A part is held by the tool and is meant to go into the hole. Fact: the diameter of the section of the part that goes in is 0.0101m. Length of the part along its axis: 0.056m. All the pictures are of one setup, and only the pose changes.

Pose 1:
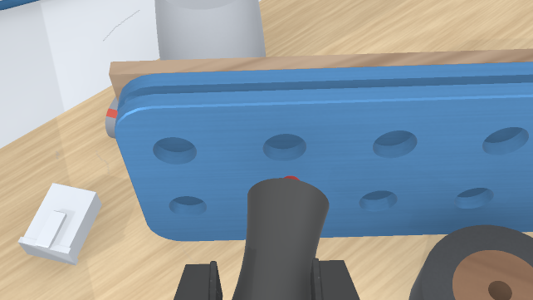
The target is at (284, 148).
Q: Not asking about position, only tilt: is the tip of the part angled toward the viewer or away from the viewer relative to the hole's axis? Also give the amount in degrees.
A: 1° away

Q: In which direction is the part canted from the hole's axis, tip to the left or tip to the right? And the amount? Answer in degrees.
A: 10° right

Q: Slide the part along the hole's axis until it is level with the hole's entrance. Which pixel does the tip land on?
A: (289, 154)

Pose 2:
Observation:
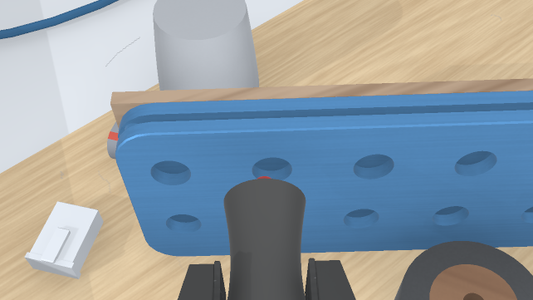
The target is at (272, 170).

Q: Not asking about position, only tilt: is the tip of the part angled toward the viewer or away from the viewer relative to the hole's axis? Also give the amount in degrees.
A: 0°

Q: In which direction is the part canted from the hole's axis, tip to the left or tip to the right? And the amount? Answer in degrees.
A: 1° right

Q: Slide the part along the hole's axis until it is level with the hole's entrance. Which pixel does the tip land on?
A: (263, 148)

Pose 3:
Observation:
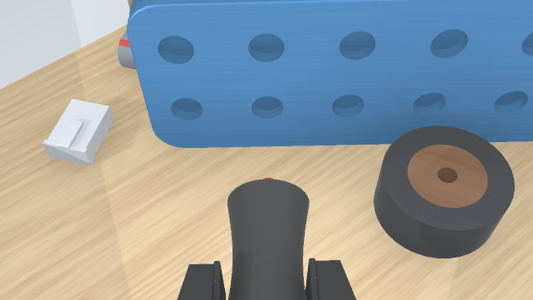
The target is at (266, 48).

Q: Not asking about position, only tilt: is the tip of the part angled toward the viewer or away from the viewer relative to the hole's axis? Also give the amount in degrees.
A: 1° away

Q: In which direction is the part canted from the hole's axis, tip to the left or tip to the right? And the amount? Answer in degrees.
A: 1° right

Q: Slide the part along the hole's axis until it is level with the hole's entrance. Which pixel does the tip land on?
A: (265, 39)

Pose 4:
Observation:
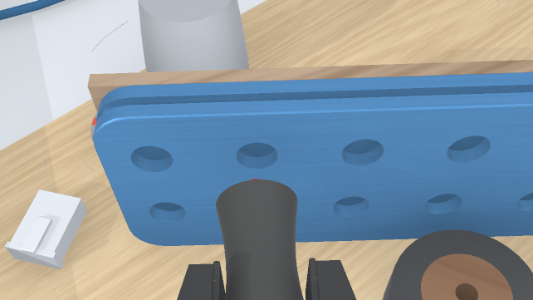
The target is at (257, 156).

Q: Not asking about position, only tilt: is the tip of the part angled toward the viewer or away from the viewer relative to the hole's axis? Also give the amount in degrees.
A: 2° away

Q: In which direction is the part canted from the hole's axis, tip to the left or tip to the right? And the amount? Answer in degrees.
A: 2° left

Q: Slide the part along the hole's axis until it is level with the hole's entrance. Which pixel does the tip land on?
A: (254, 151)

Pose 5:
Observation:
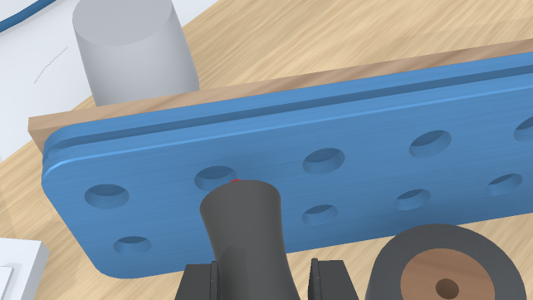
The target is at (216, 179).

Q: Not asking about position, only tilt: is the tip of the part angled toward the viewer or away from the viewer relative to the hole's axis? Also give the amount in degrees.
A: 2° away

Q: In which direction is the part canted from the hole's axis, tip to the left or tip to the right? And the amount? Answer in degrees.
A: 1° left

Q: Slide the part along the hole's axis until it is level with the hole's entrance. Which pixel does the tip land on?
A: (234, 175)

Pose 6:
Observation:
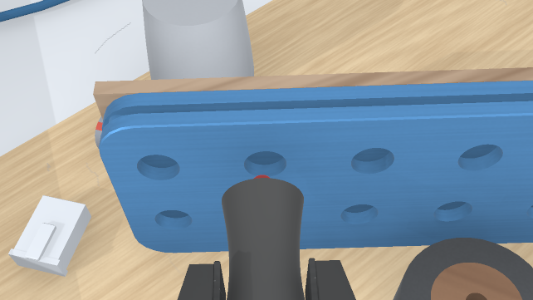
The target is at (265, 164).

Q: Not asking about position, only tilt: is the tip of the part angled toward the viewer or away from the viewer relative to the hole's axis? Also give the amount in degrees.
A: 0°

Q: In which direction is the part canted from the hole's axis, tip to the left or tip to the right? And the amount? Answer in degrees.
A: 0°

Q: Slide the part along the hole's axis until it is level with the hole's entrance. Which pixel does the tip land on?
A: (261, 158)

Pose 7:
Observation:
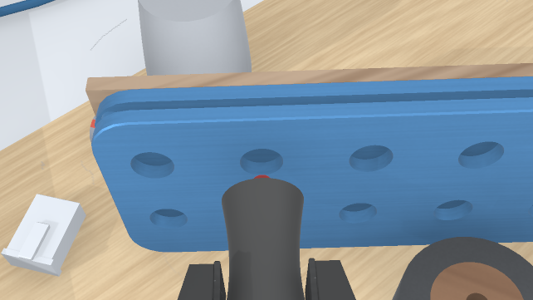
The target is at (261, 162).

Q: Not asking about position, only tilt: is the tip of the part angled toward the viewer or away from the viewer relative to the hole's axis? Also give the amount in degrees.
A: 0°

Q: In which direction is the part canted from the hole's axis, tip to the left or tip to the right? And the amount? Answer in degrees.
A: 0°

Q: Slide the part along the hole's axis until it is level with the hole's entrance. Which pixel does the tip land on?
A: (261, 162)

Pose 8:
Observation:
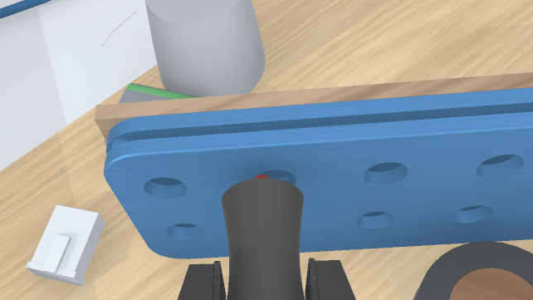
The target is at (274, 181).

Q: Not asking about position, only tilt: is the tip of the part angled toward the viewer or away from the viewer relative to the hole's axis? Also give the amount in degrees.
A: 5° away

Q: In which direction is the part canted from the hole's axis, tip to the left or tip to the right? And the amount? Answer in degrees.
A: 0°

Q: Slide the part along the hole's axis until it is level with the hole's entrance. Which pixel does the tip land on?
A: (262, 178)
